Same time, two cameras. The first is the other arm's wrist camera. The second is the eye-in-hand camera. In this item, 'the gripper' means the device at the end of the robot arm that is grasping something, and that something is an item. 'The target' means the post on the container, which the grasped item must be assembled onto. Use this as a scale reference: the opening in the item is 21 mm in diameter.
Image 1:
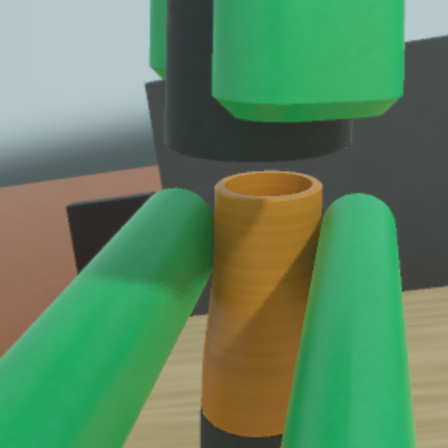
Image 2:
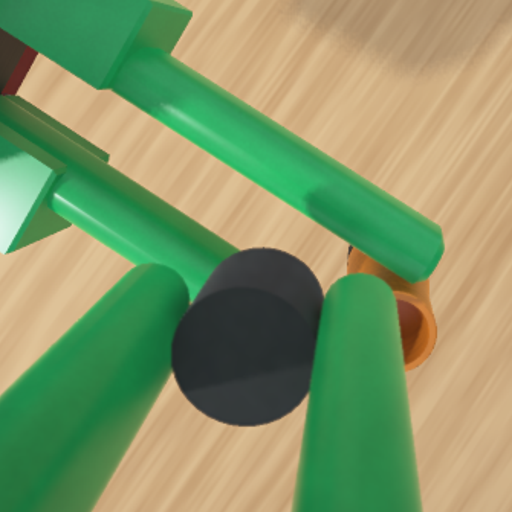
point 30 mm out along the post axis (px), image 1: (272, 16)
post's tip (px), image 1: (269, 183)
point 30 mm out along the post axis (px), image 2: (402, 419)
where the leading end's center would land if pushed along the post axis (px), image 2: (273, 279)
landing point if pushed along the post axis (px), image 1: (258, 243)
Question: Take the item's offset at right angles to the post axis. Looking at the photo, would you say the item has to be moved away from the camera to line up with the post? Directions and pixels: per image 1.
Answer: Yes
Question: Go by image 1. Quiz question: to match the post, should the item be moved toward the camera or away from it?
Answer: Away from it
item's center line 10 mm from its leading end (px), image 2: (254, 331)
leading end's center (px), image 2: (263, 306)
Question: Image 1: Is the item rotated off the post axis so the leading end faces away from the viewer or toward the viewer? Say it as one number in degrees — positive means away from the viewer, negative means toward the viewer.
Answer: 0.0
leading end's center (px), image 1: (260, 141)
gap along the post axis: 13 mm
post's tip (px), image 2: (393, 333)
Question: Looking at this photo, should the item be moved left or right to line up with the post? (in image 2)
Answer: It should be moved right.
